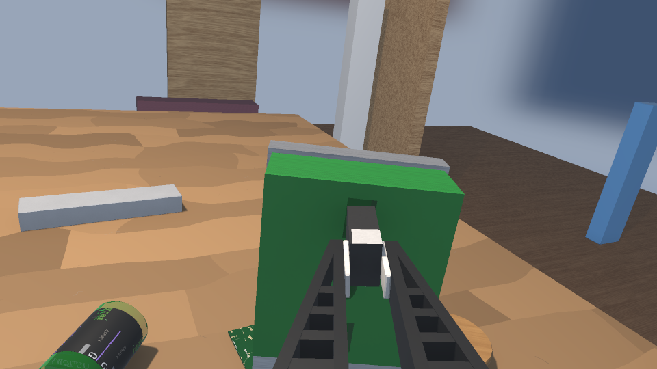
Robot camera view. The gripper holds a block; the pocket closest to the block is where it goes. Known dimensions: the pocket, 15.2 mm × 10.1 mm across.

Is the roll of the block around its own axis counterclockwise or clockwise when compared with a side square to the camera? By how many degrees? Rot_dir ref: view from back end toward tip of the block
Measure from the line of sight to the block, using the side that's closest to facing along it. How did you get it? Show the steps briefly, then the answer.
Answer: Across its tip, its midline runs from (346, 224) to (373, 225)
Square to the camera, that would run from (346, 226) to (373, 223)
So it's rolled about 9° clockwise
Answer: clockwise, 9 degrees
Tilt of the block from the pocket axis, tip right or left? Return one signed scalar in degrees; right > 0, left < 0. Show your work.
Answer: Tip at (360, 224)
20 mm back along its center line: (363, 256)
If it were straight, that would be at (366, 254)
The difference has a component of 2.7 px left
At about 3.39 px/mm, that's 2.7 / 3.39 = 0.8 mm
Its back end leans asin(0.8 / 20) = 2° that way, so its tip points right
Answer: 2
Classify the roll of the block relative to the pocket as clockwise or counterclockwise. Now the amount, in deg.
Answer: counterclockwise, 6 degrees
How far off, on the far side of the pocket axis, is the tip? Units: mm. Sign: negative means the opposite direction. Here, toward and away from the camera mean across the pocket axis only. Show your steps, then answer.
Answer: Tip at (360, 224), pocket at (359, 219)
Gap along the axis ≈ 2.7 mm
Pushed straight in, it lands at (359, 221)
Its miss has a component of 1.8 px to the far side
Scale that way ≈ 2.61 px/mm
Offset = 1.8 / 2.61 = 0.7 mm
Answer: 0.7
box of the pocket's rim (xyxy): [342, 197, 377, 240]
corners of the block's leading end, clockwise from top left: (347, 205), (374, 206), (372, 243), (345, 243)
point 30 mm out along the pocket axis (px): (369, 265)
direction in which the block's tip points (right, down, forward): [0.01, -0.38, 0.93]
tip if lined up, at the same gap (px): (360, 222)
